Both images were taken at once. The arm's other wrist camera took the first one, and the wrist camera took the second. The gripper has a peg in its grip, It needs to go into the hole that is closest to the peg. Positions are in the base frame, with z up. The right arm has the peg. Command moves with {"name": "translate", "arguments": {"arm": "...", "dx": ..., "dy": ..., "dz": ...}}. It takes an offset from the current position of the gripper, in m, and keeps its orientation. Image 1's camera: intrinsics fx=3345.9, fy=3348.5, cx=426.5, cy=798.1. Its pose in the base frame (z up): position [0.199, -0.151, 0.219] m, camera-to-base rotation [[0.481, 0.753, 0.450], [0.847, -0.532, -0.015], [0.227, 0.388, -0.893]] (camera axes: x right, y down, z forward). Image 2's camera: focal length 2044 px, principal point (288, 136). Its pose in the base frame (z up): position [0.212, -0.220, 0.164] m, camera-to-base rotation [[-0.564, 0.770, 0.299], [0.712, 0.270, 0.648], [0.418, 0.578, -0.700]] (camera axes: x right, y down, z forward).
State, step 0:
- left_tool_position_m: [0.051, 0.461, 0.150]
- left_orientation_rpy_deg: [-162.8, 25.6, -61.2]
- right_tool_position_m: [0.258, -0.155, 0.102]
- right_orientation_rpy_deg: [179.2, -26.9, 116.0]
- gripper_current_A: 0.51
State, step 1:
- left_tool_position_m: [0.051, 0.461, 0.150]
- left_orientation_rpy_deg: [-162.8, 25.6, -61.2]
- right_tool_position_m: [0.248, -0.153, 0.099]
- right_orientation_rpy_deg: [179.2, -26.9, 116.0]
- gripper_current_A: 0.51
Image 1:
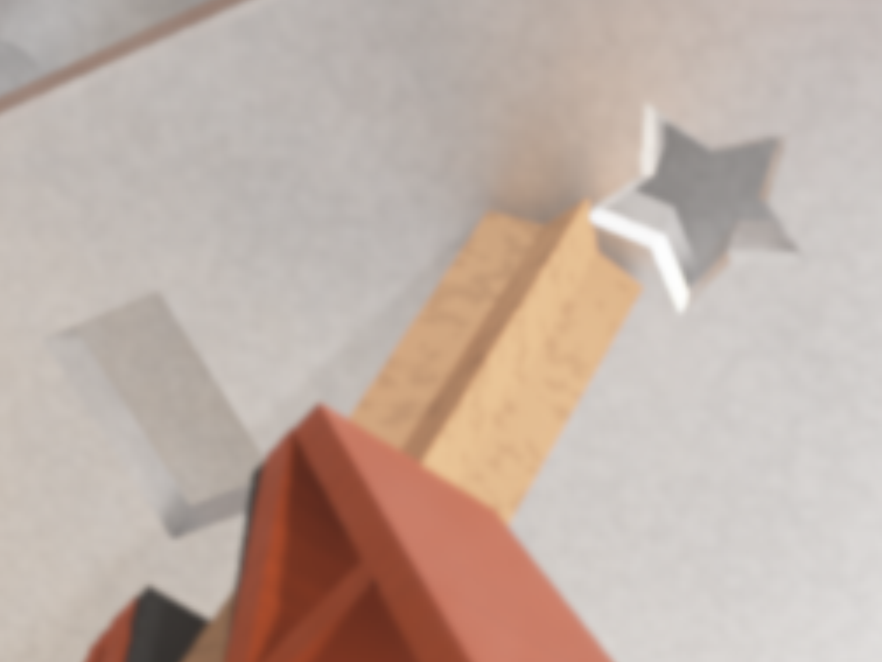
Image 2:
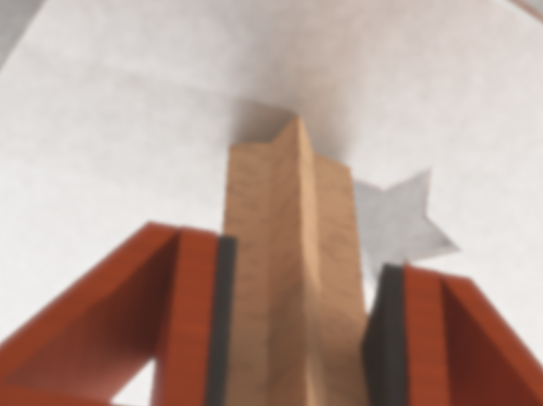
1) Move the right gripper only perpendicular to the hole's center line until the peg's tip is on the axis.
{"name": "translate", "arguments": {"arm": "right", "dx": 0.000, "dy": 0.006, "dz": 0.004}}

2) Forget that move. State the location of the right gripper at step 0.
[0.258, -0.155, 0.102]
